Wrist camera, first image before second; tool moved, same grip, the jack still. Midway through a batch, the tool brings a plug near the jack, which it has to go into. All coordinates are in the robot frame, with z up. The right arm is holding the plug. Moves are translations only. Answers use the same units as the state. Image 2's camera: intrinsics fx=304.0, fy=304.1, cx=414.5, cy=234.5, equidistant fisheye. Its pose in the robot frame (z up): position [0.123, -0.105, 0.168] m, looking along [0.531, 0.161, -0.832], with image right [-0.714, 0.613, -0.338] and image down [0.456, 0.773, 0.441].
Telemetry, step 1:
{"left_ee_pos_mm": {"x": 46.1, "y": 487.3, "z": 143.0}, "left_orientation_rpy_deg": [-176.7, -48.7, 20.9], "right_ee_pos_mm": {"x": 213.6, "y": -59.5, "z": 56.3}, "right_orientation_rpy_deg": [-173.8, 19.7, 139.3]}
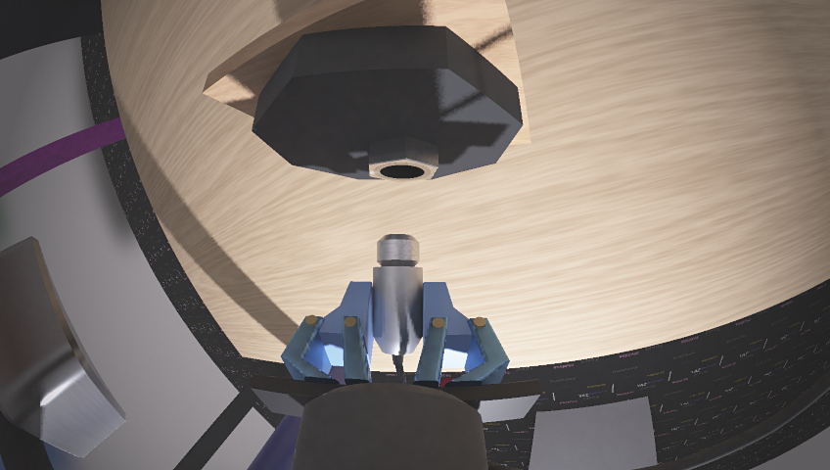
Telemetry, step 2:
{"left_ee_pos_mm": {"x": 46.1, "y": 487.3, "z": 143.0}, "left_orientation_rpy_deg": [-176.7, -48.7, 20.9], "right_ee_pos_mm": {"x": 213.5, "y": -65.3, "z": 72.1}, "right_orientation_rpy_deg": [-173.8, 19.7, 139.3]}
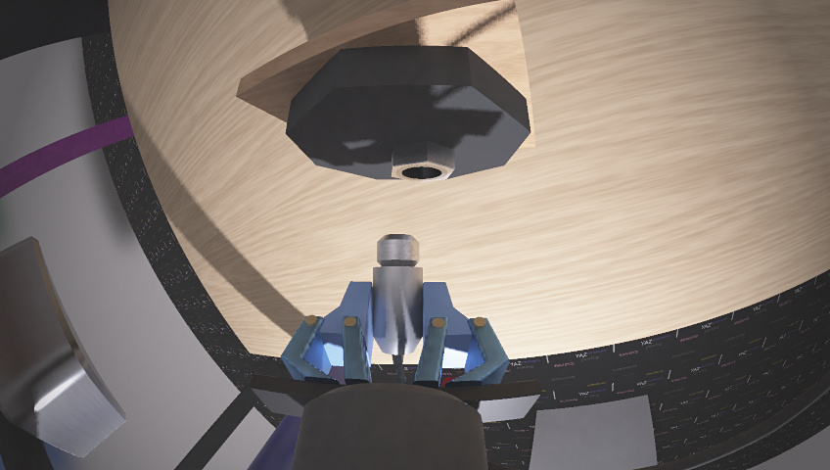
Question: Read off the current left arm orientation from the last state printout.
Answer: [-176.7, -48.7, 20.9]
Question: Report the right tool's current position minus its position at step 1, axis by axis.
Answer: {"x": -0.1, "y": -5.8, "z": 15.8}
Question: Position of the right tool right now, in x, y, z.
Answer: {"x": 213.5, "y": -65.3, "z": 72.1}
